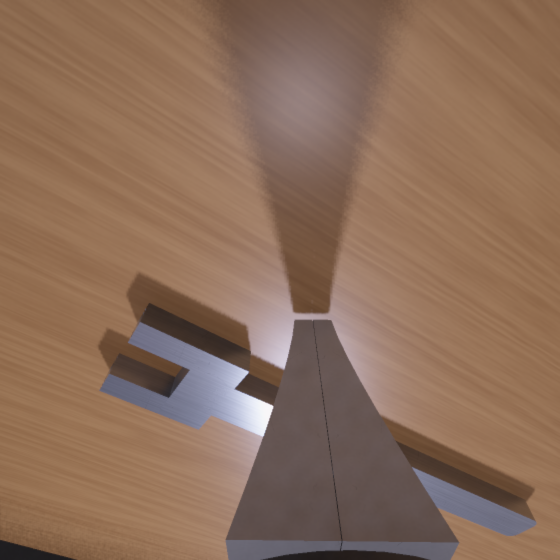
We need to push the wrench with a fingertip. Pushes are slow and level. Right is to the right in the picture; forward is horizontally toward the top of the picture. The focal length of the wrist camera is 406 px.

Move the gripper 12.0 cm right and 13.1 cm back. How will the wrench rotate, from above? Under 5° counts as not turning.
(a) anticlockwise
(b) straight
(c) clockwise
b

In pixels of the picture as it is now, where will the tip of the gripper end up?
(517, 506)
